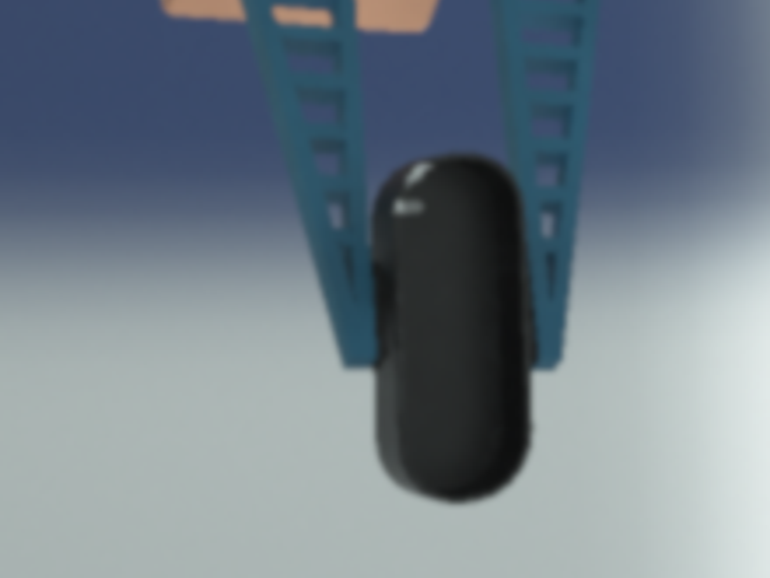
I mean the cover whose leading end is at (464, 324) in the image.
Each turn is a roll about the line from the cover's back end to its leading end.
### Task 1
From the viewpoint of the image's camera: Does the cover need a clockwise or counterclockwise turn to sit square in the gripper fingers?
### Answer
clockwise
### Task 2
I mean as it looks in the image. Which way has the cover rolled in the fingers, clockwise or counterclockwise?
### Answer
counterclockwise
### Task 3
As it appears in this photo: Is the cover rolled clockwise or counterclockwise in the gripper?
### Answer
counterclockwise
